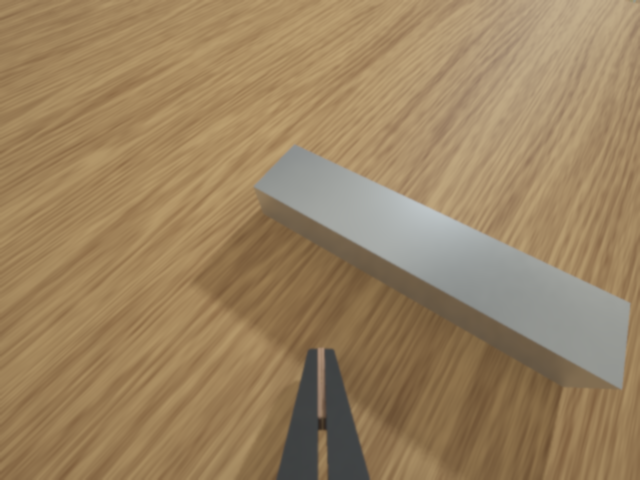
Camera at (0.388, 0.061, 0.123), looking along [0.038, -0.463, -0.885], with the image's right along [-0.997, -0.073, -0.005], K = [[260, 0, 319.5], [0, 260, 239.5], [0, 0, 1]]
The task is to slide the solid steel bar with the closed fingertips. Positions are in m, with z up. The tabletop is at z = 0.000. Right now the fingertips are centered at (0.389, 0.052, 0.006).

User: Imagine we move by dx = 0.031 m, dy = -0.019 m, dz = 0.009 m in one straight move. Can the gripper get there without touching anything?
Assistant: Yes
